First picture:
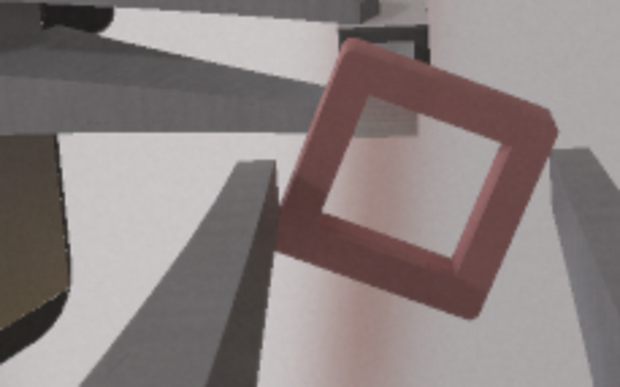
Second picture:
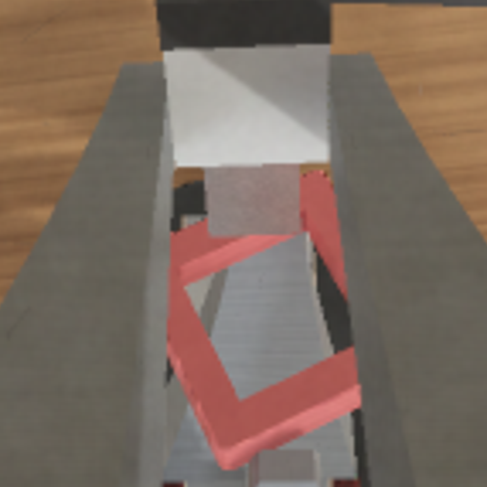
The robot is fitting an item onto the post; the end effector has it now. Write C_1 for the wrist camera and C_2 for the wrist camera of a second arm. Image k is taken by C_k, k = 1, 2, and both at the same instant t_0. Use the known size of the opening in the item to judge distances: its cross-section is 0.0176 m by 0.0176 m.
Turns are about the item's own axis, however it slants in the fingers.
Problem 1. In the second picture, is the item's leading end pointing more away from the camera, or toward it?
toward
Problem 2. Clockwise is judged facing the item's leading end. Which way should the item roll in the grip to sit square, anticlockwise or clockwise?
clockwise
